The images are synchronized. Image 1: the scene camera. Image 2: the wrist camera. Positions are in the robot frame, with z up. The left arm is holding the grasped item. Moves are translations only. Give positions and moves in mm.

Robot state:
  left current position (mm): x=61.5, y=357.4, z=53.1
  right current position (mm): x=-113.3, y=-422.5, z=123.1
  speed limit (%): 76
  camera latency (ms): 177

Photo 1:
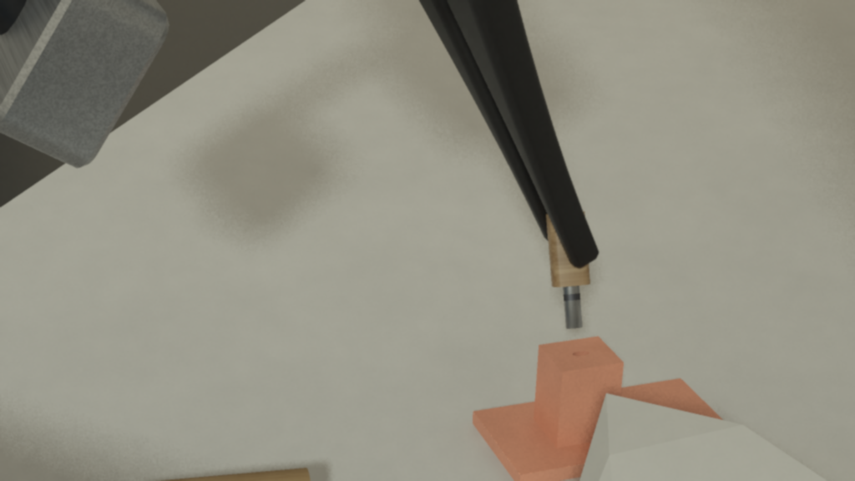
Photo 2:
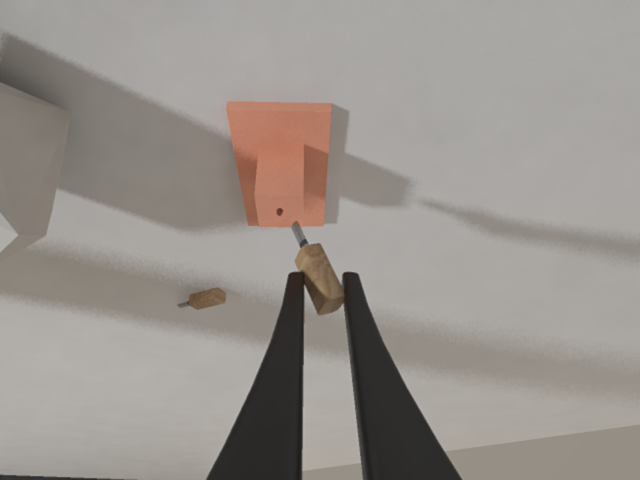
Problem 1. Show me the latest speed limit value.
76%

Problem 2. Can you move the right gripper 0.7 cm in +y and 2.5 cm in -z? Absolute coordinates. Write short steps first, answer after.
Now at x=-113.3, y=-422.5, z=123.1
Move by x=0.0, y=7.0, z=-25.0
x: -113.3 + 0.0 = -113.3
y: -422.5 + 7.0 = -415.5
z: 123.1 - 25.0 = 98.1
So: x=-113.3, y=-415.5, z=98.1

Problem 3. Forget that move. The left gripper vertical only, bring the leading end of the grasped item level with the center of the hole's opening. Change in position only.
x=0.0, y=0.0, z=-5.3
